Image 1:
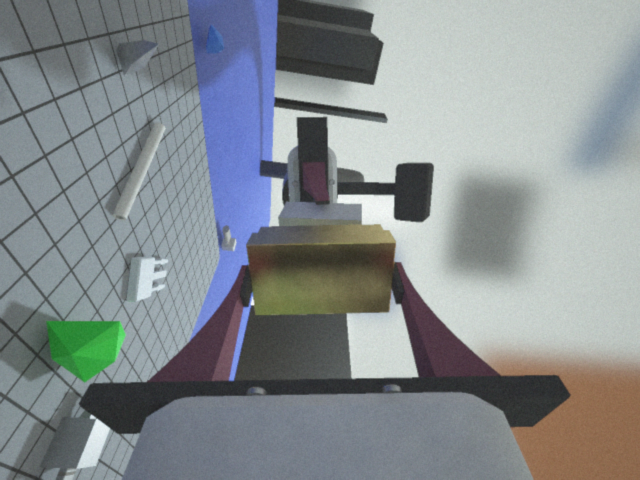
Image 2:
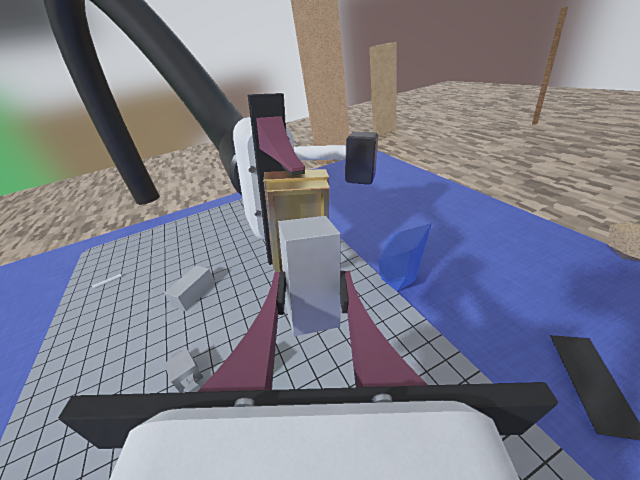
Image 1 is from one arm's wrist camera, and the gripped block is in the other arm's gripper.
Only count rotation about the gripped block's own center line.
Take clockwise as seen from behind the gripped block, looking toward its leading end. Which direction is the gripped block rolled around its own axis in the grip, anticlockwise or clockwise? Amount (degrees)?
anticlockwise, 2 deg
